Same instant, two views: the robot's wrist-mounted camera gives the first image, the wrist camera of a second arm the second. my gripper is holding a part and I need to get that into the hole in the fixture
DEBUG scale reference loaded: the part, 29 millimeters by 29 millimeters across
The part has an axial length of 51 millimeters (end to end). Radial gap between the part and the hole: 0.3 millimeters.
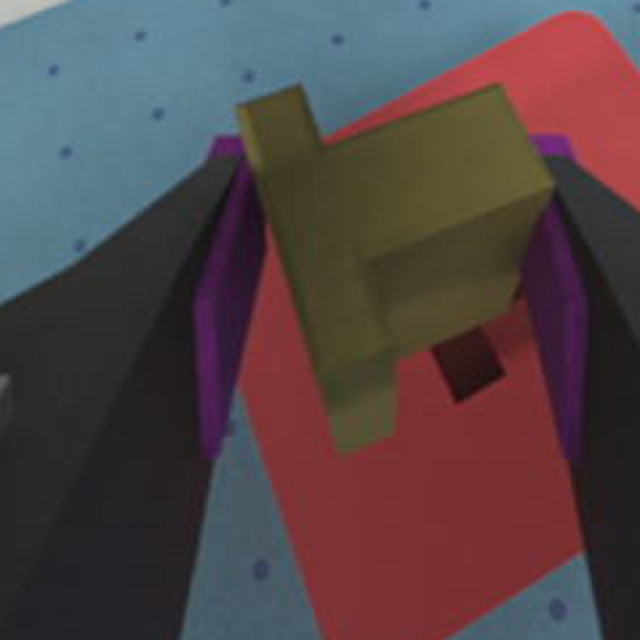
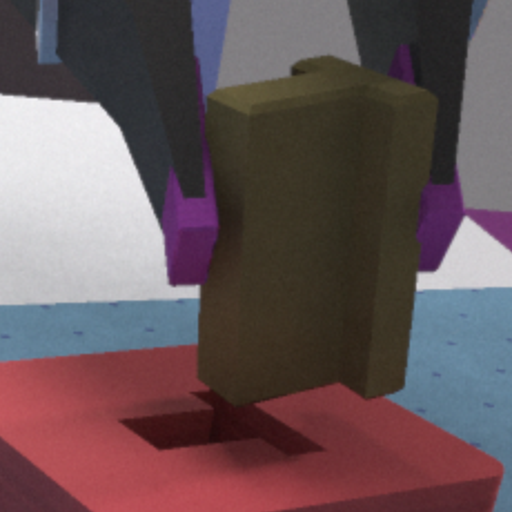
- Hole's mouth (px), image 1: (493, 261)
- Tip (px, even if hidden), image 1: (399, 310)
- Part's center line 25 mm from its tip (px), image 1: (400, 255)
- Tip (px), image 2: (285, 380)
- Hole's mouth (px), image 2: (208, 426)
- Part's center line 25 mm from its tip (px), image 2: (295, 244)
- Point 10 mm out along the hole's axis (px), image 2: (218, 372)
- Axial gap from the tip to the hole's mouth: 0.66 cm
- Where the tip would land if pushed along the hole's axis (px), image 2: (278, 415)
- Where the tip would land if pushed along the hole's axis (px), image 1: (405, 318)

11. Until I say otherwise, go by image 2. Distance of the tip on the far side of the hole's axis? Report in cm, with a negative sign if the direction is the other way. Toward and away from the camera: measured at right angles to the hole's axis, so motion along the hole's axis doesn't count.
1.12

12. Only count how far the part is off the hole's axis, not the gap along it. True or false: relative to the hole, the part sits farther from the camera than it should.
True

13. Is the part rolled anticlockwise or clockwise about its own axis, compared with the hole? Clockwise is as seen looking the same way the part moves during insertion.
Clockwise

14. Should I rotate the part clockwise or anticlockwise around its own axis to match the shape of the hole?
Anticlockwise

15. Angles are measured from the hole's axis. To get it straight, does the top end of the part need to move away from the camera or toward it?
Away

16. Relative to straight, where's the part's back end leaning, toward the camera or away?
It's leaning toward the camera.

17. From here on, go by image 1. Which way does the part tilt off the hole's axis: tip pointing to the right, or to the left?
Left

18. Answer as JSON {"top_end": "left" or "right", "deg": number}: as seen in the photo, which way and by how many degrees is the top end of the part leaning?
{"top_end": "right", "deg": 8}

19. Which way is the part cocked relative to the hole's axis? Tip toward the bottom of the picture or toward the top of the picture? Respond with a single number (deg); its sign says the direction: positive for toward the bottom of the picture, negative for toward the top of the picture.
4

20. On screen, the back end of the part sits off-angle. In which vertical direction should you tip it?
Down
